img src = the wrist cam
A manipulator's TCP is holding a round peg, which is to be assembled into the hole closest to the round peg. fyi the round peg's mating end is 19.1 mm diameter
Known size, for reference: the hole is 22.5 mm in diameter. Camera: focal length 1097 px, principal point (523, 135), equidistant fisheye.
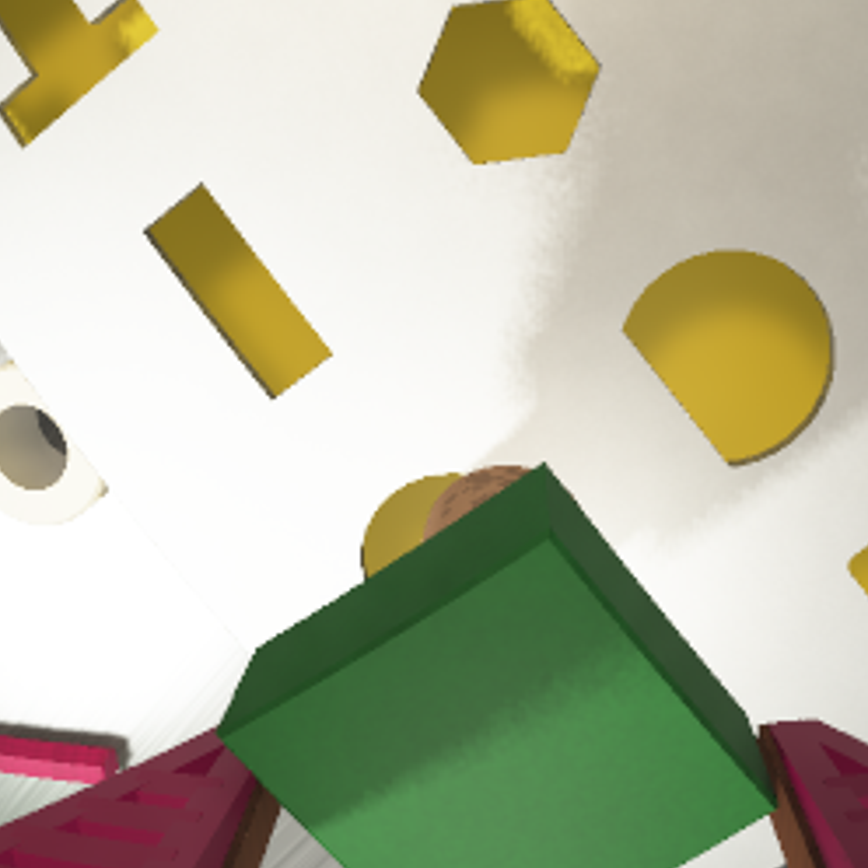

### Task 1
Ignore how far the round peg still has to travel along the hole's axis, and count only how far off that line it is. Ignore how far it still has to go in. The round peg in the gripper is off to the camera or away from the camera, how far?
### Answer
To the camera, 3.4 mm.
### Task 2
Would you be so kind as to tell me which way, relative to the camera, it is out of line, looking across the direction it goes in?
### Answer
Toward the camera
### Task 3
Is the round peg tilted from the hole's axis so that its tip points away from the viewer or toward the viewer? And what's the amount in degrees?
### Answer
1° toward
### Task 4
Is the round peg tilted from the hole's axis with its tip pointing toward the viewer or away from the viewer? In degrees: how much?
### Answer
1° toward
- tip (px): (506, 541)
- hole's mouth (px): (455, 562)
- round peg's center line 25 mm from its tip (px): (504, 638)
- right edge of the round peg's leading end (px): (588, 548)
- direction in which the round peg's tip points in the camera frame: [-0.01, -0.02, 1.00]
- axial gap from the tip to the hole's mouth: 0.3 mm
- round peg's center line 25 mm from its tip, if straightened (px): (502, 635)
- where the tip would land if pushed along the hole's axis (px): (506, 540)
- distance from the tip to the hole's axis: 6.6 mm
